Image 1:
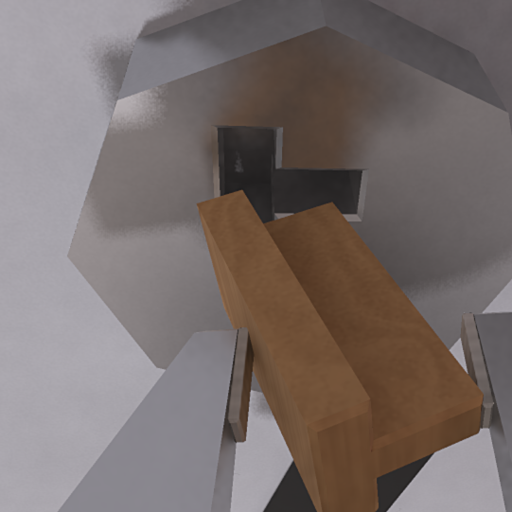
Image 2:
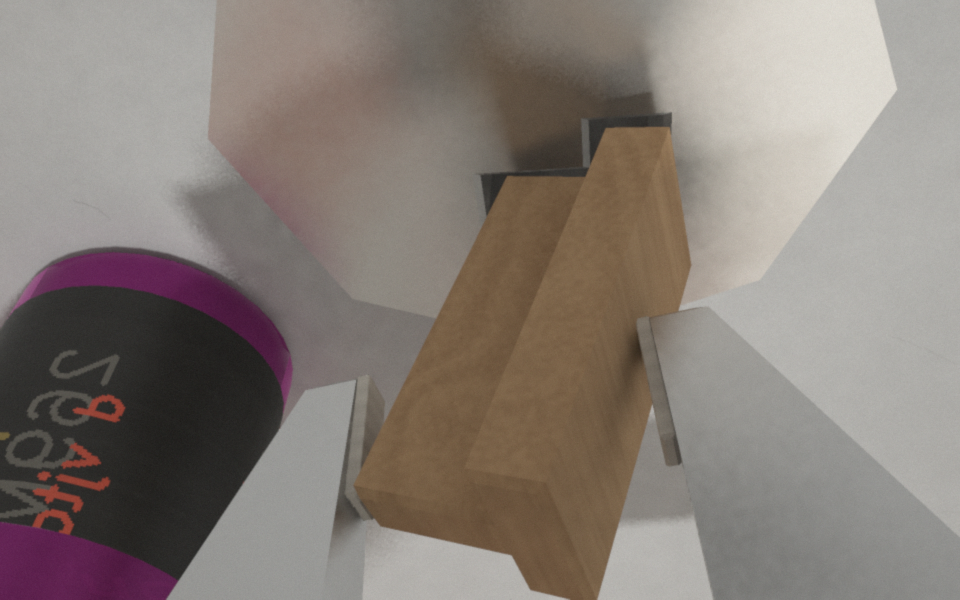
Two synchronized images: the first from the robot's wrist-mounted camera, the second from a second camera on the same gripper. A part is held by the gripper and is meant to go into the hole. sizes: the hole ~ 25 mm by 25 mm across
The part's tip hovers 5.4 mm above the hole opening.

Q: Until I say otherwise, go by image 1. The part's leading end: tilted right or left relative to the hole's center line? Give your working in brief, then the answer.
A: Leading end at (272, 236)
30 mm back along its center line: (340, 347)
If it were straight, that would be at (277, 366)
The difference has a component of 64.1 px right
At about 6.95 px/mm, that's 64.1 / 6.95 = 9.2 mm
Its tail end leans asin(9.2 / 30) = 18° that way, so its leading end points left
So: Left
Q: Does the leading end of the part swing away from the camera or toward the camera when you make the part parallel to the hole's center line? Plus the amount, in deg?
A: Toward, 3°
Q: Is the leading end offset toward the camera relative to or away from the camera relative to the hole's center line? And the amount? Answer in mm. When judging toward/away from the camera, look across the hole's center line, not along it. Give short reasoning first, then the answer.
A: Image 1: leading end at (272, 236), hole at (290, 195)
Image 2: leading end at (595, 194), hole at (571, 200)
Let g be the gap along the axis, d the offset away from image 1's camera, and s the offset to the right in image 1
s ≈ -3.6 mm
In image 1 it looks 6.9 mm out along the axis: 0.57 g + 0.82 d + 0.02 s = 6.9
In image 2 it looks -0.6 mm out along the axis: 0.62 g - 0.78 d + 0.07 s = -0.6
Solving: g = 5.4 mm, d = 4.7 mm
So: Away, 4.7 mm
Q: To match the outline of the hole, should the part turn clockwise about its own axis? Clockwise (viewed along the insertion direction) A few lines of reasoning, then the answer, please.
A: Across its leading end, its midline runs from (214, 254) to (328, 218)
Matched to the hole, that would run from (213, 246) to (328, 226)
So it's rolled about 9° counterclockwise
So: Yes
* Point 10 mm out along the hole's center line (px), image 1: (293, 229)
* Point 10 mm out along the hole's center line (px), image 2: (573, 247)
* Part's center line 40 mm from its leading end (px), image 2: (494, 448)
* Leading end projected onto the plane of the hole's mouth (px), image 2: (594, 170)
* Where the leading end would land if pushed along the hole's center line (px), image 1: (271, 217)
